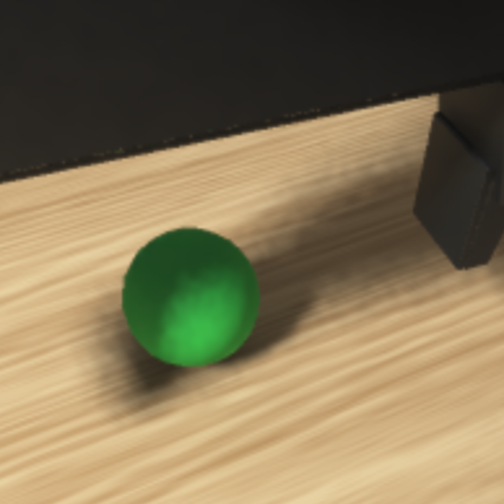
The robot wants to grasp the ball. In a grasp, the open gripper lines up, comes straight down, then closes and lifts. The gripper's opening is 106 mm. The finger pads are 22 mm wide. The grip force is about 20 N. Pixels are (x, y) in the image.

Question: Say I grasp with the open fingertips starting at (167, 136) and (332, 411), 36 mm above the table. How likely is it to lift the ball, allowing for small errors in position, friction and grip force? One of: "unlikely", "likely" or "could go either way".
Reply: unlikely
